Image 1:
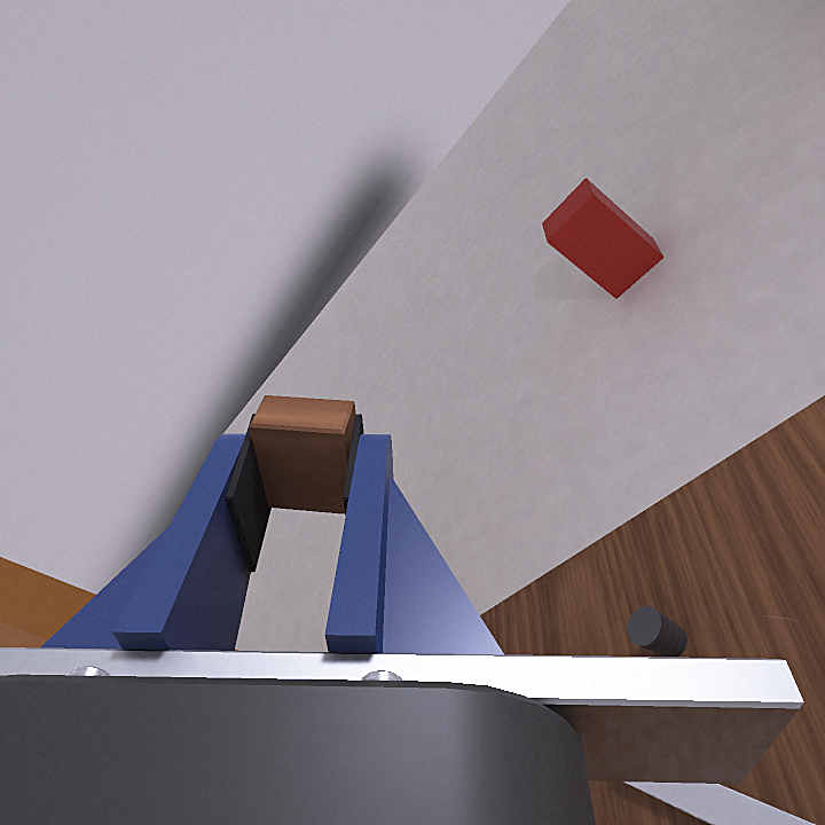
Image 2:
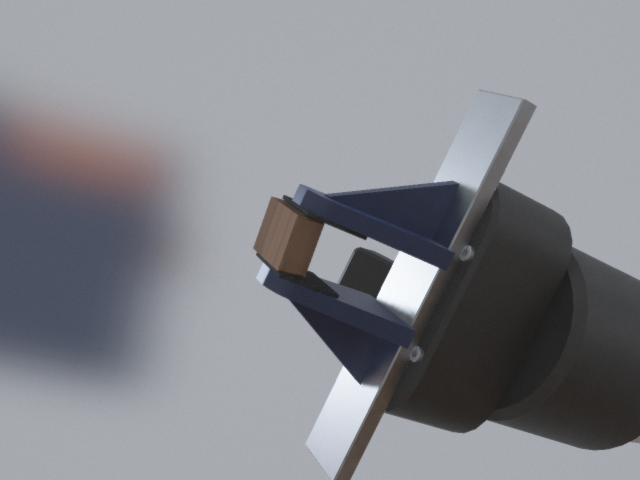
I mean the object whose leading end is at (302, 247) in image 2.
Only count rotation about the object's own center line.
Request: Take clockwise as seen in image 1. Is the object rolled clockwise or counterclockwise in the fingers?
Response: Clockwise
